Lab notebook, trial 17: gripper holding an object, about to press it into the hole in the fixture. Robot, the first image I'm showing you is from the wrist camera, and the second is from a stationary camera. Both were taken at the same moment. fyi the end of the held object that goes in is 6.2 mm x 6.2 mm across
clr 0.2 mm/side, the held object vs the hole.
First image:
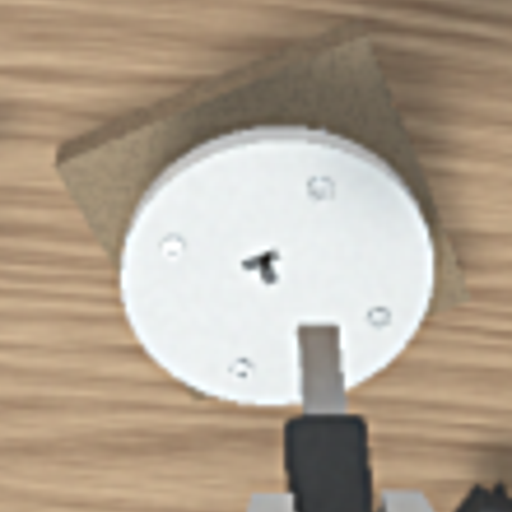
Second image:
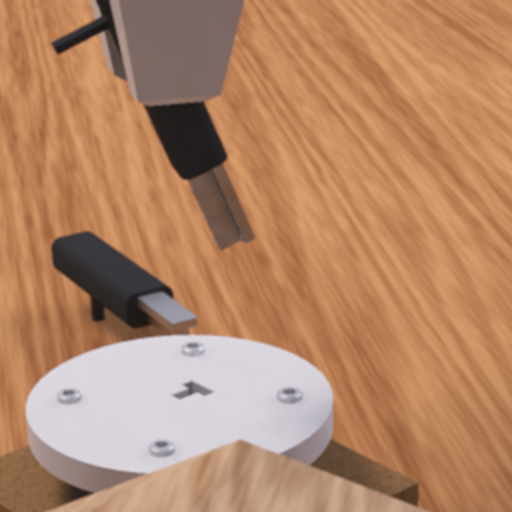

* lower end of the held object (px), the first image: (315, 333)
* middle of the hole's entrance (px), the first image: (265, 269)
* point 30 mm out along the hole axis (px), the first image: (276, 373)
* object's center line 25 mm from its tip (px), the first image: (328, 482)
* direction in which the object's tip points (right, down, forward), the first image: [-0.02, -0.84, 0.54]
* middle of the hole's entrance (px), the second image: (189, 391)
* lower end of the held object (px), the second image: (235, 240)
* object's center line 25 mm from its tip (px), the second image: (179, 117)
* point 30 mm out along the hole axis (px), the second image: (182, 238)
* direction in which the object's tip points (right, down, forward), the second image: [0.41, 0.78, 0.47]
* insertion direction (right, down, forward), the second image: [0.06, 0.90, 0.44]
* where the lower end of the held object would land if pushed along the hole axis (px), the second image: (239, 397)
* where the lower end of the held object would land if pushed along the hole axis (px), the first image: (299, 231)
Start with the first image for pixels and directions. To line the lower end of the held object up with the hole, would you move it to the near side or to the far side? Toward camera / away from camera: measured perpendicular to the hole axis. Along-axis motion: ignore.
far side
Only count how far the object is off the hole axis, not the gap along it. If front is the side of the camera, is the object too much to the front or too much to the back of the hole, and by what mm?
Too much to the front, 7 mm.
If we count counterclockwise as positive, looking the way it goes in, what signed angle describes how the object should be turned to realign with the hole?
25°
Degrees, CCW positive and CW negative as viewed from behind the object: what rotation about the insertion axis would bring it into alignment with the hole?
25°
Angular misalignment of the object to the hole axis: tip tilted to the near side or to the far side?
near side
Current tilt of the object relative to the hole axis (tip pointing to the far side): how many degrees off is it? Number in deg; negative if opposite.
-21
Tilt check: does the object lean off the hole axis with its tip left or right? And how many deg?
right, 2°
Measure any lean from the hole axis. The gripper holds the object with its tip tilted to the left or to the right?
The tip is tilted to the right.
